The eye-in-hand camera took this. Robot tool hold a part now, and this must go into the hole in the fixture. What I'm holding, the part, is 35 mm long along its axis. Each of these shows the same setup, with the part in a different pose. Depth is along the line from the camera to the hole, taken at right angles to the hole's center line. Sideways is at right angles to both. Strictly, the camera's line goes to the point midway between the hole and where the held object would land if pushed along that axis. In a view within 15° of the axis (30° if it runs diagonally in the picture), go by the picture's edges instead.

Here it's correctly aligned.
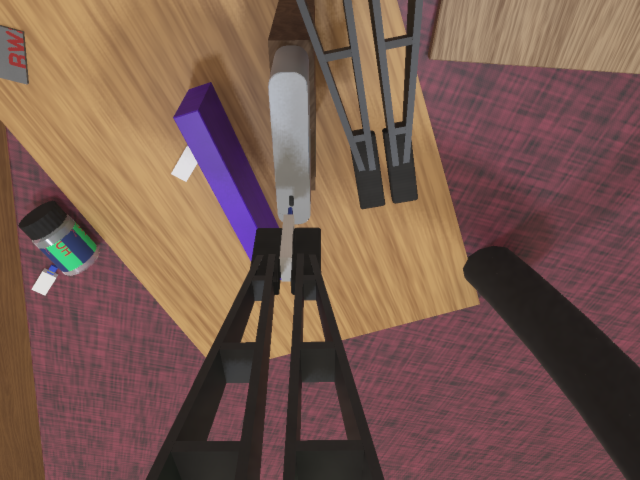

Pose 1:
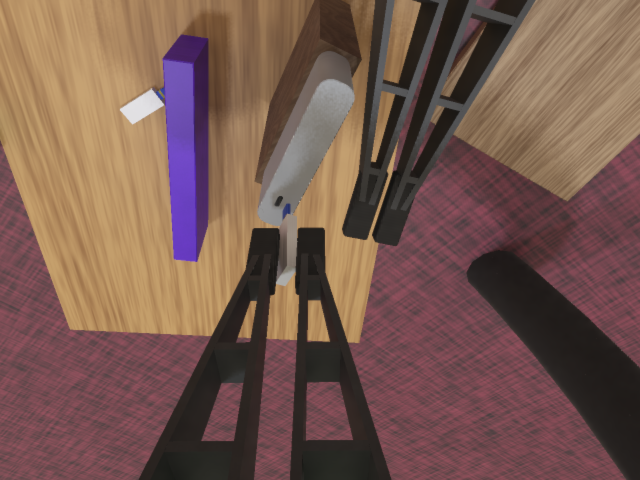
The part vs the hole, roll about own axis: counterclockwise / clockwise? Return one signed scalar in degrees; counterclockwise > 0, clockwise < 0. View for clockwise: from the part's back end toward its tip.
0
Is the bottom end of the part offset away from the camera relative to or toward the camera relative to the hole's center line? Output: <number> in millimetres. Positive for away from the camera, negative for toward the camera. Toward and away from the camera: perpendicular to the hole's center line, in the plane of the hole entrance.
2
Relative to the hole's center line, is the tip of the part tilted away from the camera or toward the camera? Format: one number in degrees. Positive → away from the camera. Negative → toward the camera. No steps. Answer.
-9
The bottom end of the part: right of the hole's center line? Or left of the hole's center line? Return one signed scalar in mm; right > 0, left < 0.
3
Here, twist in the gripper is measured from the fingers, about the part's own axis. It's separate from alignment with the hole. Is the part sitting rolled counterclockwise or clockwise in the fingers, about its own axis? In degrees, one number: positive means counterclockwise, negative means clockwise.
-26
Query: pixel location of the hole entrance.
(278, 201)
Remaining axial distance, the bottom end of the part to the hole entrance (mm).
2 mm

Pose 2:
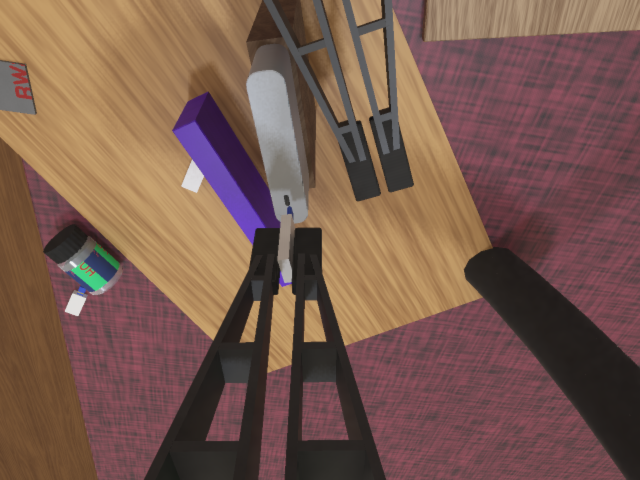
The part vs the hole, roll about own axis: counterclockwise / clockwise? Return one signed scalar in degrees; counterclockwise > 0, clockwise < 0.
3
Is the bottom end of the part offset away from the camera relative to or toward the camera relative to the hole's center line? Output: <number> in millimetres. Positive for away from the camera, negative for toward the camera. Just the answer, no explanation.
1
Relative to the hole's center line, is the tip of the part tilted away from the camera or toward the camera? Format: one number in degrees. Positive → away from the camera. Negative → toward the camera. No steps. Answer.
-2
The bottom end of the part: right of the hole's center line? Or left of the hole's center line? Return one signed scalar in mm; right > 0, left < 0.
2
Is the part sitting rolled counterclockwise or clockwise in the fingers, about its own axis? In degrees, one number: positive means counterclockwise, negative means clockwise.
10
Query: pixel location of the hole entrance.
(286, 200)
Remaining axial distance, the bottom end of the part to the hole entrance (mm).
7 mm

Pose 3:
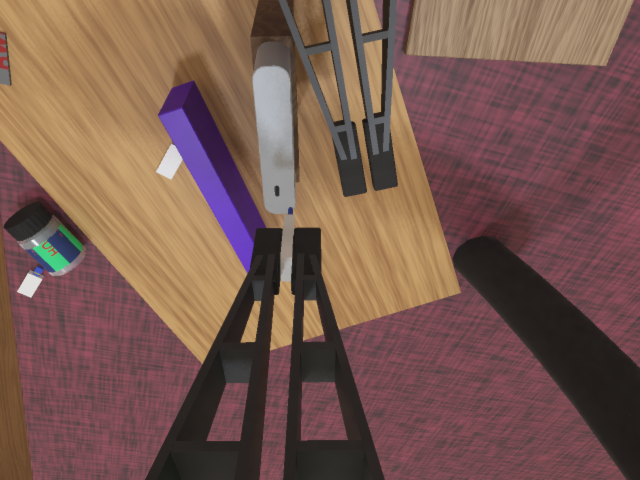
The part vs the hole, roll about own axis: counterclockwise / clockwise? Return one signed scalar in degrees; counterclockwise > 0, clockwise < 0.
-2
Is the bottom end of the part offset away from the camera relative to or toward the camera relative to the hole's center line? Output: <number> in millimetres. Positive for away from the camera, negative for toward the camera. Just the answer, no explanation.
-1
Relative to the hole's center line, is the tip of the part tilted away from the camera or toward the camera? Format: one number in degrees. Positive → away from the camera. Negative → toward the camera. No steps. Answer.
0
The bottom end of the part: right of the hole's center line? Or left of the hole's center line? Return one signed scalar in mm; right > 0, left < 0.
6
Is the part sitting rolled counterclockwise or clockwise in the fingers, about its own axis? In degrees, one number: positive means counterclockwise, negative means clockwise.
-2
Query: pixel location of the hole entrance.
(277, 191)
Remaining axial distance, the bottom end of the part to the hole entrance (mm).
18 mm

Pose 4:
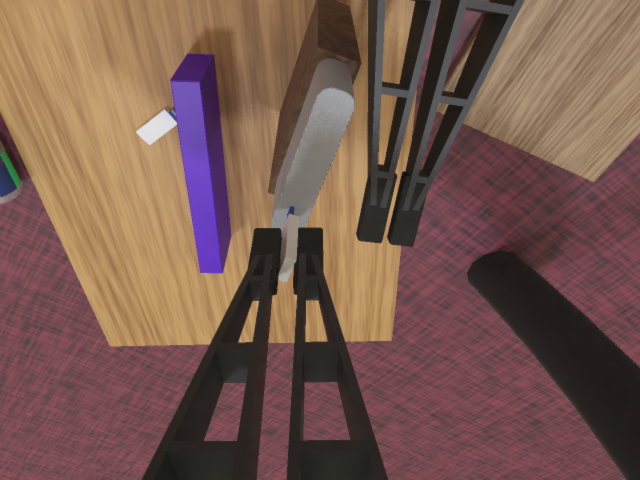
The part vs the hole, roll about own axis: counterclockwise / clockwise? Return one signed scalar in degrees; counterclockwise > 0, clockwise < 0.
0
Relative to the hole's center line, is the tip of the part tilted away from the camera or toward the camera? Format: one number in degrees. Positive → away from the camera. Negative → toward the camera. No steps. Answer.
0
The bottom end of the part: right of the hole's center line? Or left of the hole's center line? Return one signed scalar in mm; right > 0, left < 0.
0
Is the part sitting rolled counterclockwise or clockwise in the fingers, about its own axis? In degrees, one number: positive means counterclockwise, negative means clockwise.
-20
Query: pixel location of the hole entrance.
(290, 211)
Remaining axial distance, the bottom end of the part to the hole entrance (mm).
0 mm

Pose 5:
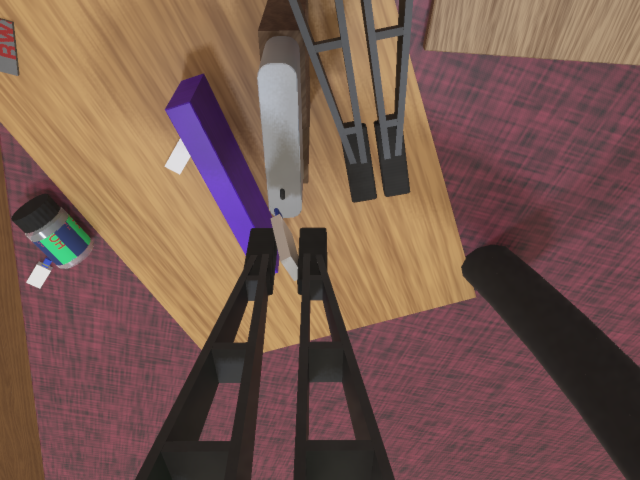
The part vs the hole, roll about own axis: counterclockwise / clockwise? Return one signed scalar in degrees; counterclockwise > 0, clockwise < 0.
23
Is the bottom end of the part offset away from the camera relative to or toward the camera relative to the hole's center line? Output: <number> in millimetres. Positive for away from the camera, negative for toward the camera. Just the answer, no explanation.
3
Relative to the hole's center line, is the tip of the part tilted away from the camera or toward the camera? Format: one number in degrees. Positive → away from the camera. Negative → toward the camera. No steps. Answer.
2
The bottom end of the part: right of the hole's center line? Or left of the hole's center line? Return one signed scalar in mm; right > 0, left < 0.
-1
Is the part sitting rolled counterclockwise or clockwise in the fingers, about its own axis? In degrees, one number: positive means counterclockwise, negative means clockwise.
23
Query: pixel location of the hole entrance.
(282, 194)
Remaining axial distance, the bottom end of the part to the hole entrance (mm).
9 mm

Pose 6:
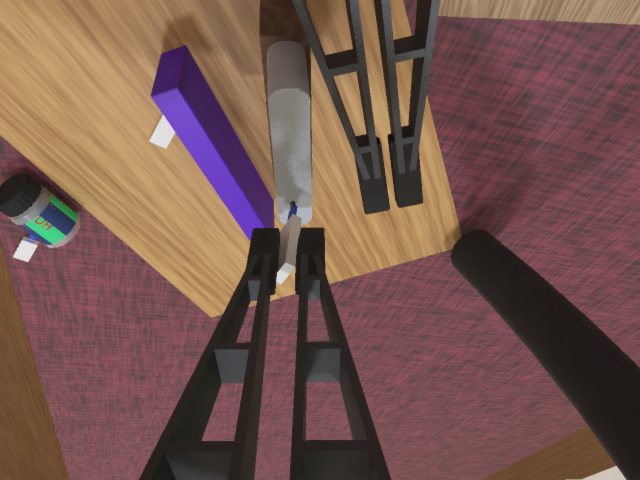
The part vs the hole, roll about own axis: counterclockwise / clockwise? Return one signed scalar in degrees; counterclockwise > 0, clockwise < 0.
-30
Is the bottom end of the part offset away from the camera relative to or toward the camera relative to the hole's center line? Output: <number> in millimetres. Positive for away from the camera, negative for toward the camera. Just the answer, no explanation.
0
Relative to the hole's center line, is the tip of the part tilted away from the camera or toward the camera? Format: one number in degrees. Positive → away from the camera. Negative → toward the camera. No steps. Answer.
6
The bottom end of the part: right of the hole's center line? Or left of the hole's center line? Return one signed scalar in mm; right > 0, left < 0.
0
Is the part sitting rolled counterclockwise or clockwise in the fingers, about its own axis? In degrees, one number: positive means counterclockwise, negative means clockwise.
-30
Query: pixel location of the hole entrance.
(292, 205)
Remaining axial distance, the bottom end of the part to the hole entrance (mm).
2 mm

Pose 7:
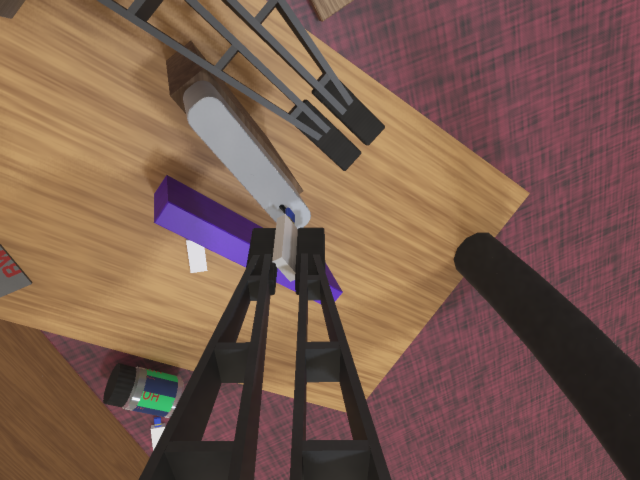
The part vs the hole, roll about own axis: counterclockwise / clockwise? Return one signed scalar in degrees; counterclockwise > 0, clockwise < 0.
-1
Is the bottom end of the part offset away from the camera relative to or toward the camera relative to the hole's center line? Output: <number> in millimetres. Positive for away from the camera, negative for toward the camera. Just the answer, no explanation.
1
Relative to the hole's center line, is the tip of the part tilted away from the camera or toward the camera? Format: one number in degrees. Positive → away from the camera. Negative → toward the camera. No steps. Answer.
-2
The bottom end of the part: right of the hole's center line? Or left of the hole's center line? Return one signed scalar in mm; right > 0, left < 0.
2
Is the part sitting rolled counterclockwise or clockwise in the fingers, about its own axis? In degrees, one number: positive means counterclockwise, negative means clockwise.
31
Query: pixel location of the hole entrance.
(284, 209)
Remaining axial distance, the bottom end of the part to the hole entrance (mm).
3 mm
